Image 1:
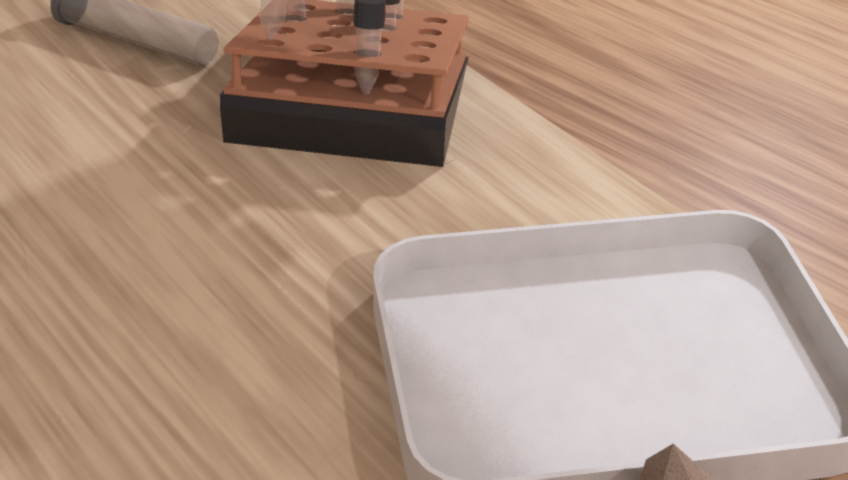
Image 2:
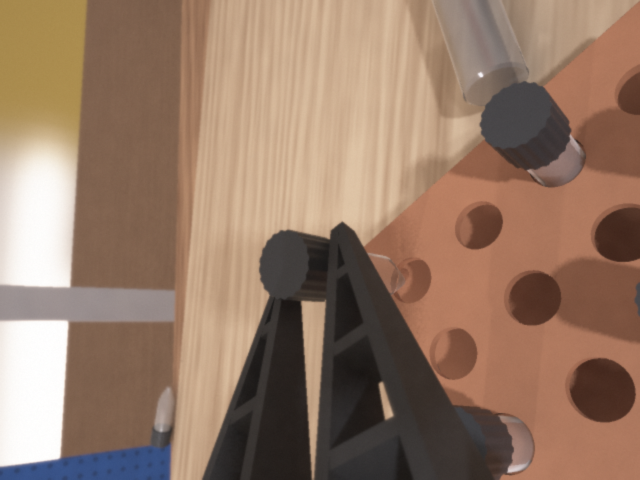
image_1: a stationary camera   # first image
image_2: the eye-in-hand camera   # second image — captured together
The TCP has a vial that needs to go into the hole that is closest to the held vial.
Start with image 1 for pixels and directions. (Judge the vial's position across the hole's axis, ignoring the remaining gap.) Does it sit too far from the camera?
No.

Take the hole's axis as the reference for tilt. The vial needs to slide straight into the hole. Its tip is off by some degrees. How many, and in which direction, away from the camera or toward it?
5 degrees, away from the camera.

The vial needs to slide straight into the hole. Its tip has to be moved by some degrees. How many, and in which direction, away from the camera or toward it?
5 degrees, toward the camera.

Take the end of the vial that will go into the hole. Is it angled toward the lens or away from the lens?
Away from the lens

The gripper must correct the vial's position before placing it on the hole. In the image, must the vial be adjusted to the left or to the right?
To the right

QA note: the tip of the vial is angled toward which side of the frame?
Left
